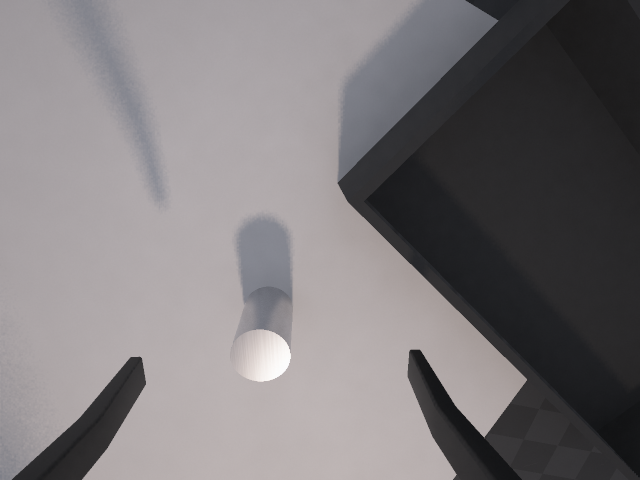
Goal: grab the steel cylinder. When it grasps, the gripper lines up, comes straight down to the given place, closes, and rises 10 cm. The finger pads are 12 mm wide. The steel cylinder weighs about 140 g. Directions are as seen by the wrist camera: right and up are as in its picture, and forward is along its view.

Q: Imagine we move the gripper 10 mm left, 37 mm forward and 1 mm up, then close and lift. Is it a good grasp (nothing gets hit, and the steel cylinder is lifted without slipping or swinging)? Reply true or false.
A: true
